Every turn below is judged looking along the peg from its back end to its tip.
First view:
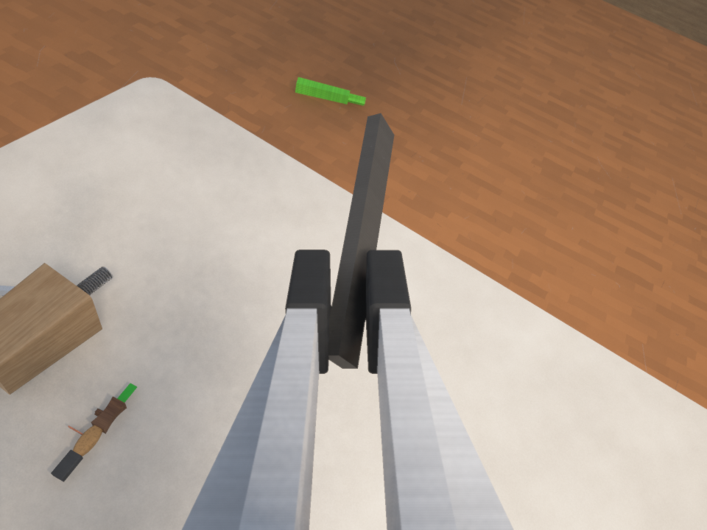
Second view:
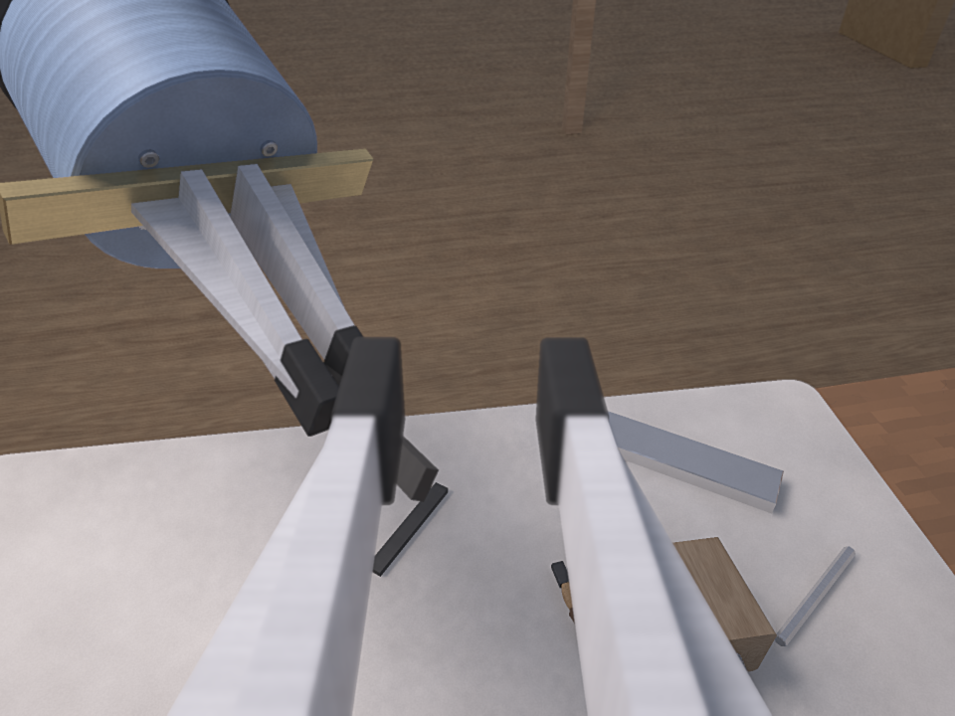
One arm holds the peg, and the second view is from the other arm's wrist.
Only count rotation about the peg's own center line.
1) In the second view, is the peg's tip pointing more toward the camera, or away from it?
Toward

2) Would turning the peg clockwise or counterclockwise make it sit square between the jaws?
Clockwise

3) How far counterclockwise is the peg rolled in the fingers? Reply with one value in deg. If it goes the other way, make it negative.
29
